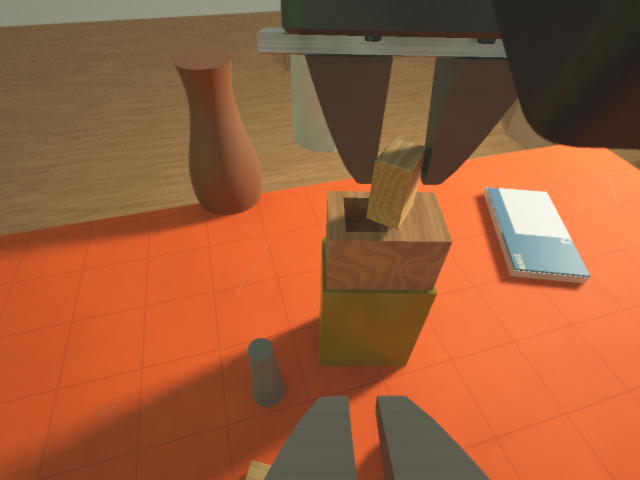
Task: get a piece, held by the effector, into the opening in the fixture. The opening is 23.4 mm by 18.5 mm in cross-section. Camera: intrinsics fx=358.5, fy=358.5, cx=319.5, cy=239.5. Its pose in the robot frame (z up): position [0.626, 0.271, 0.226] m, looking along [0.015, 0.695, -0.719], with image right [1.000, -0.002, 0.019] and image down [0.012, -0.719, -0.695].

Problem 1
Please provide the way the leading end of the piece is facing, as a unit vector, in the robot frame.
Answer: [0.00, 0.00, -1.00]
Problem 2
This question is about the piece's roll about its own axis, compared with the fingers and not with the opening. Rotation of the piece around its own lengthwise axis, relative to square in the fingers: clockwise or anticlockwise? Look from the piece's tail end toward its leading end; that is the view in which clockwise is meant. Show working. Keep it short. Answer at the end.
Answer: Across its leading end, its midline runs from (376, 207) to (404, 217)
Square in the fingers, that would run from (375, 211) to (405, 212)
So it's rolled about 30° clockwise
=> clockwise
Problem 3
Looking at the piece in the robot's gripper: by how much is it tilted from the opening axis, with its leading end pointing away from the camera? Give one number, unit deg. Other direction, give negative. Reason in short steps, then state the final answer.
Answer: Leading end at (390, 212)
30 mm back along its center line: (402, 154)
If it were straight, that would be at (402, 154)
The difference has a component of 0.2 px further from the camera
At about 1.38 px/mm, that's 0.2 / 1.38 = 0.1 mm
Its tail end leans asin(0.1 / 30) = 0° that way
=> 0
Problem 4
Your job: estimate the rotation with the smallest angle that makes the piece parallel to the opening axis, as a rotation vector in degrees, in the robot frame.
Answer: [0, 0, 0]
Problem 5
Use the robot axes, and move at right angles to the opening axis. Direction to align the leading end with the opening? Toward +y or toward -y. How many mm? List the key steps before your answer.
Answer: Move to the right ≈ -11.1 mm, along [0.97, -0.23, 0.00]
Move further from the camera ≈ -0.4 mm, along [0.23, 0.97, 0.00]
y: -11.1 × -0.23 + -0.4 × 0.97 = 2.2 mm
=> +y, 2.2 mm
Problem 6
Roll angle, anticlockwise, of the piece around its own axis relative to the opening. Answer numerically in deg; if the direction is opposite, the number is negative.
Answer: -30
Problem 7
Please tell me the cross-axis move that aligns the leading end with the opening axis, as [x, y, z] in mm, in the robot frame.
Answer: [-10.9, 2.1, 0.0]
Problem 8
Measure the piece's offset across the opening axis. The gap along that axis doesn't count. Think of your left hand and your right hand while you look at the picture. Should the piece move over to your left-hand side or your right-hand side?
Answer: It should move over to the left-hand side.
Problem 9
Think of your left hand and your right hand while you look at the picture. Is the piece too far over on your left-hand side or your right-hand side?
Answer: It's too far over on the right-hand side.
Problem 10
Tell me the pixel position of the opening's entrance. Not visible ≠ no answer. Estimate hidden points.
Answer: (364, 214)
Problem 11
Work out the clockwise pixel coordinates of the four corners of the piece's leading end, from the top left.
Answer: (384, 196), (411, 205), (396, 229), (367, 218)
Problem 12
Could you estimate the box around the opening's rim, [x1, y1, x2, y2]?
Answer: [343, 197, 388, 232]
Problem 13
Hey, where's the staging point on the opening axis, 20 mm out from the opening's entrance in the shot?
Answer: (369, 178)
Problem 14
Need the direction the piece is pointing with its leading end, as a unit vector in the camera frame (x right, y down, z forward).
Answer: [-0.02, 0.70, 0.72]
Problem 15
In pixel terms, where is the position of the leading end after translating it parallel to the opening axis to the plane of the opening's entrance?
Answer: (388, 217)
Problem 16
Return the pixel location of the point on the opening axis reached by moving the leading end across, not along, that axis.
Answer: (365, 208)
